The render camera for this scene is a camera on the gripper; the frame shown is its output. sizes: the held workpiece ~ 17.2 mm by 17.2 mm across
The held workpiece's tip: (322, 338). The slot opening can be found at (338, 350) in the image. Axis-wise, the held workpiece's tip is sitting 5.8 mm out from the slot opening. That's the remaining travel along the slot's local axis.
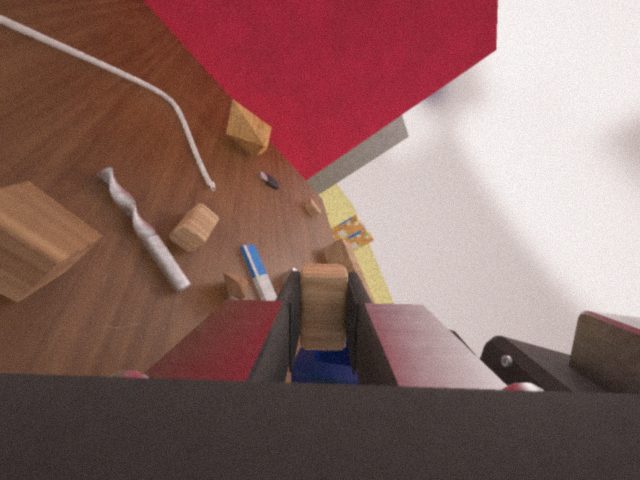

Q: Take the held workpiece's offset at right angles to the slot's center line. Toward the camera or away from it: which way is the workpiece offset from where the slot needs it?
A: Toward
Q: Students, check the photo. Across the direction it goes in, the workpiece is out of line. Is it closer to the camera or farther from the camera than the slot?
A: Closer
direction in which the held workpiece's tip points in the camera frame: [-0.02, 0.99, 0.13]
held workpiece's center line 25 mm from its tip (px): (324, 278)
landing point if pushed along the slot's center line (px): (322, 351)
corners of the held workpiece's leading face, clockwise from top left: (305, 327), (341, 328), (344, 350), (301, 349)
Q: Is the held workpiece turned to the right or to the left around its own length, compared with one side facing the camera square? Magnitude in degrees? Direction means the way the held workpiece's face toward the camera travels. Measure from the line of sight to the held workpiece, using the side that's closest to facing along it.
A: 0.0°
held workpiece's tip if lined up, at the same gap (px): (339, 337)
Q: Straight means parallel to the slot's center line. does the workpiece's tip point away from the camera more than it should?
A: yes
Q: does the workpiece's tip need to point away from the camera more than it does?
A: no
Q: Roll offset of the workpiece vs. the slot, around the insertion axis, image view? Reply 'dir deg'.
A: ccw 9.8
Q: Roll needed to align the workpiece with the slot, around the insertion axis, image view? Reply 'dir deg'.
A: cw 9.8
